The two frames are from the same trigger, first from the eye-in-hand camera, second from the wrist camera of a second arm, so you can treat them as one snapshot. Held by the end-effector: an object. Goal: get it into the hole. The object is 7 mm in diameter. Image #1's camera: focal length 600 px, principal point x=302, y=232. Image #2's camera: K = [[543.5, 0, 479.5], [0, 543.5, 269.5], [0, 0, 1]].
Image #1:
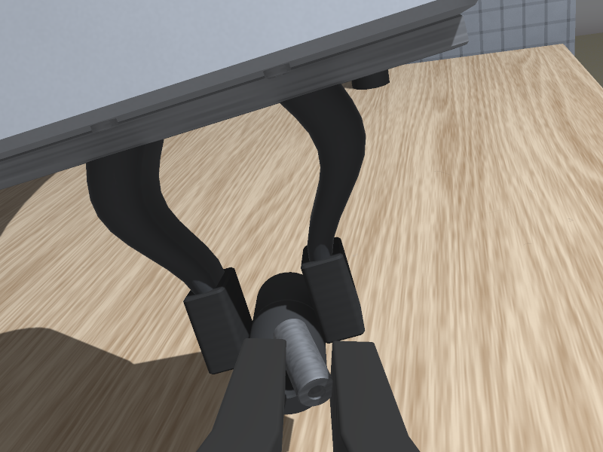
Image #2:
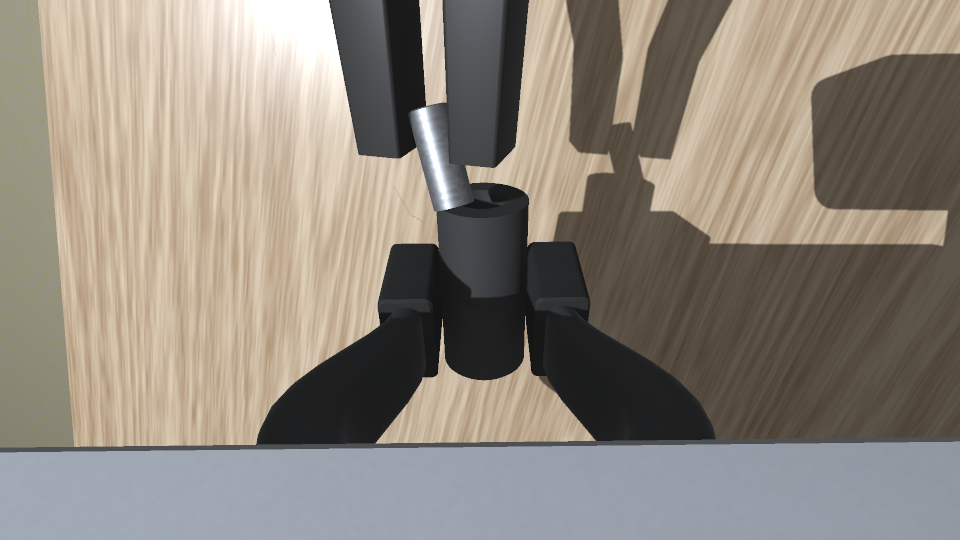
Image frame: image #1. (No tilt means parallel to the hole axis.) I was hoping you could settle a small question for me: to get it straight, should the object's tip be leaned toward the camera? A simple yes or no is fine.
No
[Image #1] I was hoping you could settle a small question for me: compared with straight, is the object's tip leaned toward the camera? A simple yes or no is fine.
Yes
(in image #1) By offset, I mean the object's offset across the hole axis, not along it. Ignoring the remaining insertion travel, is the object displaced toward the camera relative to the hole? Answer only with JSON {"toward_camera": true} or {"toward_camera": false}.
{"toward_camera": true}
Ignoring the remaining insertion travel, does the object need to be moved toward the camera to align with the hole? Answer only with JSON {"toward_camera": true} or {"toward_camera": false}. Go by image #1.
{"toward_camera": false}
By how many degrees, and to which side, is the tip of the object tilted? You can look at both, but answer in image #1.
19° to the left
